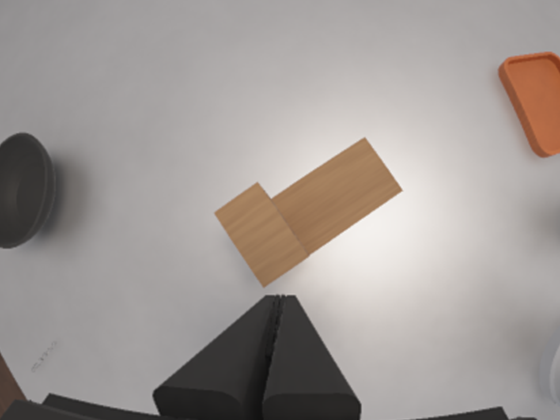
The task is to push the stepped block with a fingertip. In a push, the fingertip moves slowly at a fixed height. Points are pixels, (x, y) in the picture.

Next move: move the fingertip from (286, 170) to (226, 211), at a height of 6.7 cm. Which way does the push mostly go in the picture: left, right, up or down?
left

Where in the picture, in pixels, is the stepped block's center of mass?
(293, 222)

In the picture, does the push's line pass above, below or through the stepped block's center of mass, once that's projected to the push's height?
Above it

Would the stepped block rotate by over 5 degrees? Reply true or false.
true
